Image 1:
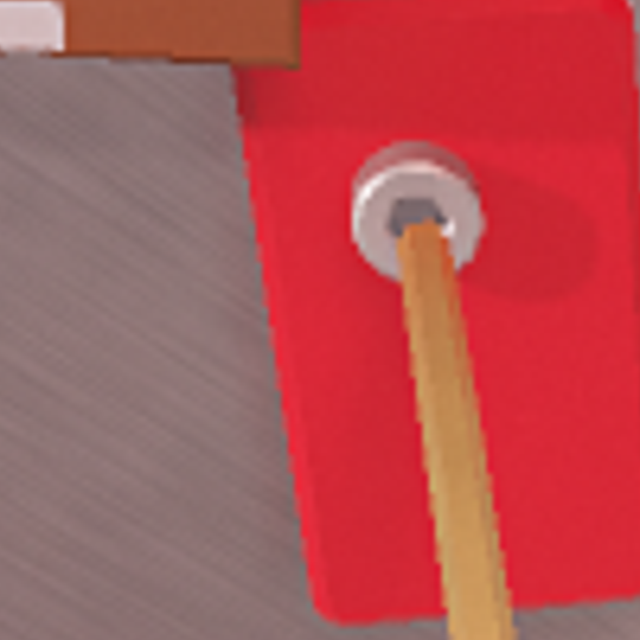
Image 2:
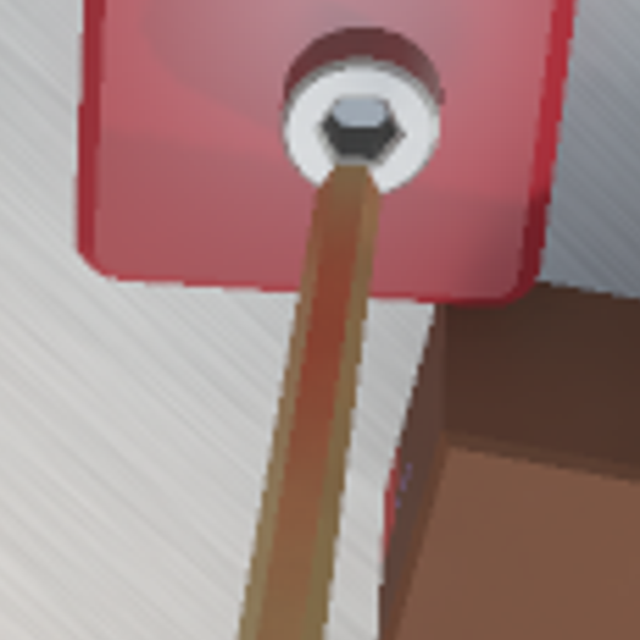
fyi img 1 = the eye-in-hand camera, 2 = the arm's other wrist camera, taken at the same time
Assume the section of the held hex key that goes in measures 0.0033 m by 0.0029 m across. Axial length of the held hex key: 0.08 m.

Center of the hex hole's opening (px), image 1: [418, 226]
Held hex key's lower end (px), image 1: [422, 241]
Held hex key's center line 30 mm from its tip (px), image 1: [467, 539]
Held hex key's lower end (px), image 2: [349, 190]
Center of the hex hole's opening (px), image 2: [359, 132]
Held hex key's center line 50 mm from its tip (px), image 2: [281, 634]
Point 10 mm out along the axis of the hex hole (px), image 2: [351, 226]
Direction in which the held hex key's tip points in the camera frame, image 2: [0.20, -0.45, 0.87]
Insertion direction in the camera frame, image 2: [0.17, -0.58, 0.79]
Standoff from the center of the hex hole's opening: 5 mm
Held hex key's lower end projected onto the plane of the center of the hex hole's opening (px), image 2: [352, 148]
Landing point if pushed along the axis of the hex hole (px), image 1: [420, 212]

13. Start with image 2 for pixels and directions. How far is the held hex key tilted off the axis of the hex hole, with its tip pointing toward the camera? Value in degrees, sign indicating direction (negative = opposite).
-9

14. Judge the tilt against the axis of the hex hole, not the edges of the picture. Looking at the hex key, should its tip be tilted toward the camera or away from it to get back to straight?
toward

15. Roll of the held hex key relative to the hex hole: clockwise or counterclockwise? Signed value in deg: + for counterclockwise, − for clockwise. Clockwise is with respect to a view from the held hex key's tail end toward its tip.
0

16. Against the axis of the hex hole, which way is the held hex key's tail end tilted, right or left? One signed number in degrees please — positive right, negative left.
-1

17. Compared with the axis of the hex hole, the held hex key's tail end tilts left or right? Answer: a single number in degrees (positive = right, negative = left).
-1

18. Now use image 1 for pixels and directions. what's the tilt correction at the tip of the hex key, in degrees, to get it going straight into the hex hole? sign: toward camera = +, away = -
-9°

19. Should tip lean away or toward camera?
away

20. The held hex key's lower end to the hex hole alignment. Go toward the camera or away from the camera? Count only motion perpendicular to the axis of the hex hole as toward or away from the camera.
Away

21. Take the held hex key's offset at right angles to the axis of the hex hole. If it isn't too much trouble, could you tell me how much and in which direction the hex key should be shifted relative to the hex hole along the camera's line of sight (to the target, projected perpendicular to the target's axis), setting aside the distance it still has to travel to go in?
1 mm away from the camera
